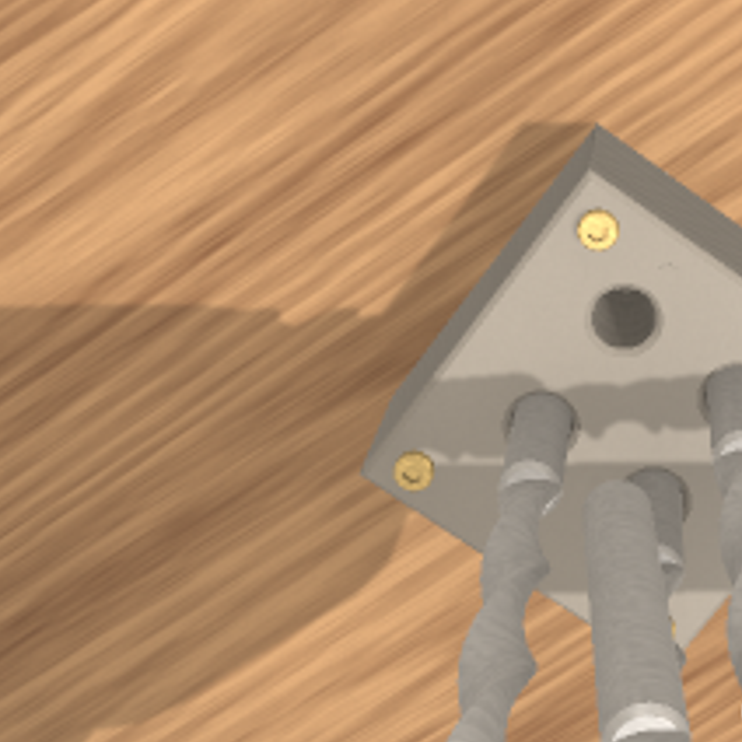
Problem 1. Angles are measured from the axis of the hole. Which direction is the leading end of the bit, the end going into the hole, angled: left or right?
left

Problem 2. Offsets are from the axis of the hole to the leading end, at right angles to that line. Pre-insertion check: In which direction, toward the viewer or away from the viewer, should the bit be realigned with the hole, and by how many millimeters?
Toward the viewer, 10 mm

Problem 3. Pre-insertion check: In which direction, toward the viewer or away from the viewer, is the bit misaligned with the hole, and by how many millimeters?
Away from the viewer, 10 mm
